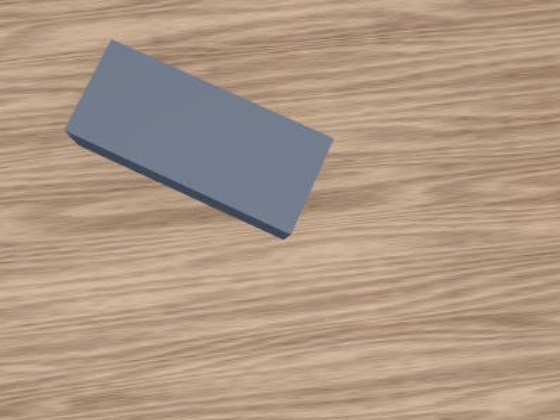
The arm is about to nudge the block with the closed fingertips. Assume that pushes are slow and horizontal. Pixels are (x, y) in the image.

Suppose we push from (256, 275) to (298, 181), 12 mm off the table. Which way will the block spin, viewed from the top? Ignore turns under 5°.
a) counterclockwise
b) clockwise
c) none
a
